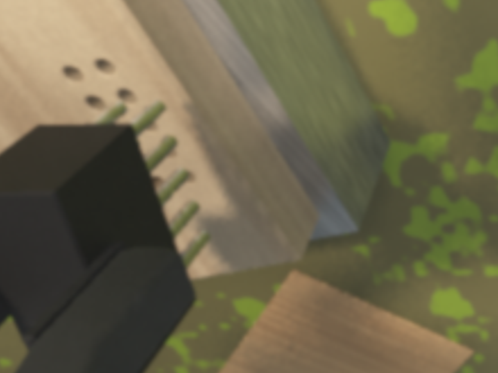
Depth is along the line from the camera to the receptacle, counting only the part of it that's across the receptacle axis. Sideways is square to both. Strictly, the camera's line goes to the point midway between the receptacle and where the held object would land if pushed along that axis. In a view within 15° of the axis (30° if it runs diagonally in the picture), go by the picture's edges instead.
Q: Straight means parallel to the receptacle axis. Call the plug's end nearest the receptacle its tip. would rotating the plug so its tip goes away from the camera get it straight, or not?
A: no
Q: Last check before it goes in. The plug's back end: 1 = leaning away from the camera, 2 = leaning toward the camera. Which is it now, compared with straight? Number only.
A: 2
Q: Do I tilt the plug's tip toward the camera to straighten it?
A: Yes.
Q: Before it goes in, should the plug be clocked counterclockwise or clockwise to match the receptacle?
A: counterclockwise
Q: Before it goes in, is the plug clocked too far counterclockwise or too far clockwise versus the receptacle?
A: clockwise
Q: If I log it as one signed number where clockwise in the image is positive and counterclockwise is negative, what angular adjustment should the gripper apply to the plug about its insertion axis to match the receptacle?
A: -12°
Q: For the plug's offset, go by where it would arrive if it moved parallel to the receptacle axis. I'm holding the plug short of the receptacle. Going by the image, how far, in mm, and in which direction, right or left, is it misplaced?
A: 6.6 mm, right
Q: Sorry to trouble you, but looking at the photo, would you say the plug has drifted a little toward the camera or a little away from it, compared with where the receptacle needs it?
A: toward
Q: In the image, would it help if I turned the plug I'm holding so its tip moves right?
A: No
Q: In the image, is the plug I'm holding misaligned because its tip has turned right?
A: Yes
